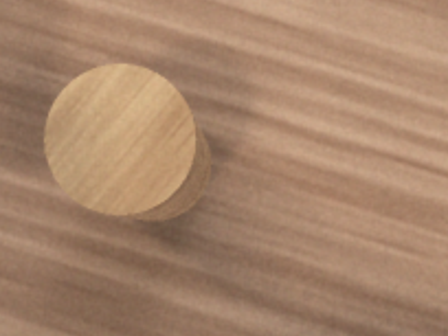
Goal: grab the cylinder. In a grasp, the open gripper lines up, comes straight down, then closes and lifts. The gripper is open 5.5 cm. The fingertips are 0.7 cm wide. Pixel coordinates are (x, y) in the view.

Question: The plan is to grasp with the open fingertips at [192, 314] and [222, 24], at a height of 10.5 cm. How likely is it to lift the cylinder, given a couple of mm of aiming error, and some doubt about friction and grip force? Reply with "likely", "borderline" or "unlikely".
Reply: unlikely
